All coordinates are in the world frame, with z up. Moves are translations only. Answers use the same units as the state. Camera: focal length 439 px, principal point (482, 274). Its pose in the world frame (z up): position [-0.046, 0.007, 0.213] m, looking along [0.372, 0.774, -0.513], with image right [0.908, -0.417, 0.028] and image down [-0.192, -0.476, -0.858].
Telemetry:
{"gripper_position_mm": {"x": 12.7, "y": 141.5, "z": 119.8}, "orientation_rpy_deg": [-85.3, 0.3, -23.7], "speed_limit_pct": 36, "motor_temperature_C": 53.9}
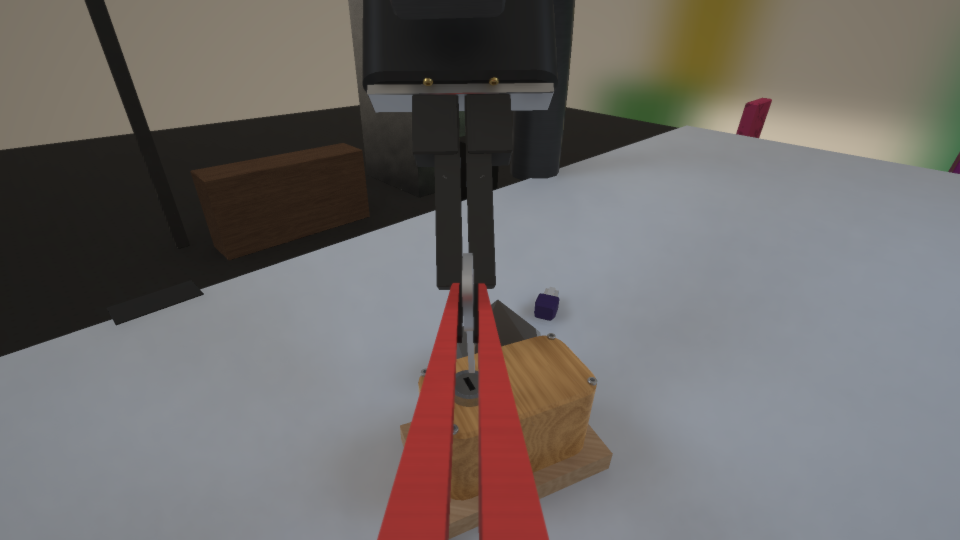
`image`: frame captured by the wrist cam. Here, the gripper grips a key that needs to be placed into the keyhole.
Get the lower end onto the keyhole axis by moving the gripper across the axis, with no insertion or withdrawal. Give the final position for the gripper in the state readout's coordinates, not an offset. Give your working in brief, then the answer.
Now at {"x": 12.7, "y": 141.5, "z": 119.8}
Move by {"x": 0.5, "y": 3.9, "z": 0.0}
x: 12.7 + 0.5 = 13.2
y: 141.5 + 3.9 = 145.4
z: 119.8 + 0.0 = 119.8
Answer: {"x": 13.2, "y": 145.4, "z": 119.8}
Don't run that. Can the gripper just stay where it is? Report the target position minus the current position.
{"x": 0.0, "y": 0.0, "z": 0.0}
